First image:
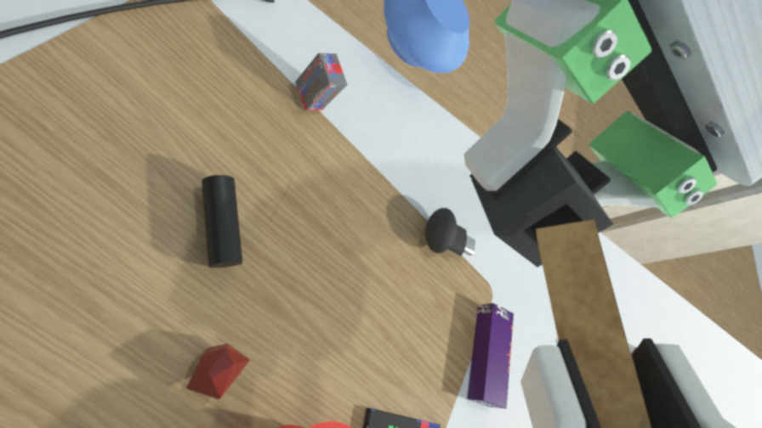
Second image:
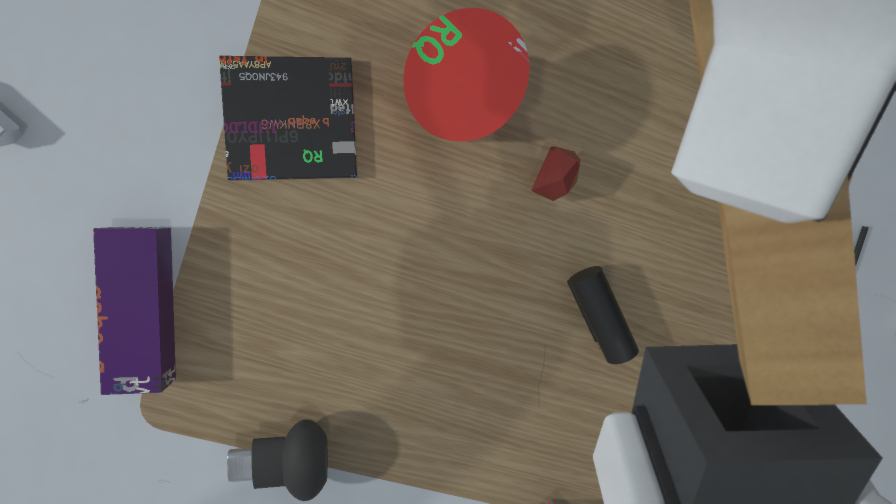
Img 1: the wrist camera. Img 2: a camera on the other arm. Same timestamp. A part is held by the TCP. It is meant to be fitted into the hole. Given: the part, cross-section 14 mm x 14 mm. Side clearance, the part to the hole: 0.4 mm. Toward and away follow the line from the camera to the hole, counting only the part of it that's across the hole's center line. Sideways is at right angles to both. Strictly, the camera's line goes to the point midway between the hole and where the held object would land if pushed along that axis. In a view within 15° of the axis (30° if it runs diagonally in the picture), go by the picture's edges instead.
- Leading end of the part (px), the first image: (564, 232)
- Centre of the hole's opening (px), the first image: (554, 229)
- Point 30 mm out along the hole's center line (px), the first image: (606, 321)
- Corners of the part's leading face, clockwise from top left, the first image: (536, 229), (594, 219), (590, 236), (537, 244)
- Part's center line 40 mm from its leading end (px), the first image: (602, 393)
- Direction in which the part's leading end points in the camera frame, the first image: [-0.05, -0.92, 0.39]
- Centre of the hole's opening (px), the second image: (748, 394)
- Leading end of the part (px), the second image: (795, 380)
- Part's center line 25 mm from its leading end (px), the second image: (778, 230)
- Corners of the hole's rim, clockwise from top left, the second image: (686, 365), (767, 363), (821, 429), (726, 431)
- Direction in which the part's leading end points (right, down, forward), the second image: [0.25, 0.95, 0.20]
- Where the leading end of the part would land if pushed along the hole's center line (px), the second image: (784, 405)
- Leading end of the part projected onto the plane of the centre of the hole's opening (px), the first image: (555, 217)

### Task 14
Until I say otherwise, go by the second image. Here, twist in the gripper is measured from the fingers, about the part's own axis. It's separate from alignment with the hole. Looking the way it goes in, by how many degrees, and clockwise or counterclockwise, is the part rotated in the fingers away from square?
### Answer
It's rotated 20° counterclockwise away from square.

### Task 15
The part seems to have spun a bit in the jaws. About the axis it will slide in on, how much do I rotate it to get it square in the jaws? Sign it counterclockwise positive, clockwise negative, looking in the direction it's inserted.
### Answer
-20°

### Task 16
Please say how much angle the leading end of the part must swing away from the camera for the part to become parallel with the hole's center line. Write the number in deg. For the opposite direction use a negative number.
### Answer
+5

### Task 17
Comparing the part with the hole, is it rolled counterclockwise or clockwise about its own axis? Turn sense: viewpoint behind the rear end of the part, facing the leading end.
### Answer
Clockwise

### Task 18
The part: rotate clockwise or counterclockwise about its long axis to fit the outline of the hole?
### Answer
Counterclockwise

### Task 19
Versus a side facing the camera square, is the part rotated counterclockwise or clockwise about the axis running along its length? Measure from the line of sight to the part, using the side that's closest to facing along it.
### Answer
Counterclockwise

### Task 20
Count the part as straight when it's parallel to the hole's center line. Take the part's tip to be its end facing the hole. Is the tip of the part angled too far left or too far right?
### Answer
Too far right

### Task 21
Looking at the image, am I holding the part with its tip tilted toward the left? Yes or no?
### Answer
No

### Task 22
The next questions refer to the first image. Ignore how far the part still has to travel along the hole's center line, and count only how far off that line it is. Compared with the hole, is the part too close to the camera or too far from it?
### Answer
Too close

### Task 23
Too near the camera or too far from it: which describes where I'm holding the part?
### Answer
Too near the camera.

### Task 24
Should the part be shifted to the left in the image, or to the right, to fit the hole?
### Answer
It should be shifted to the left.
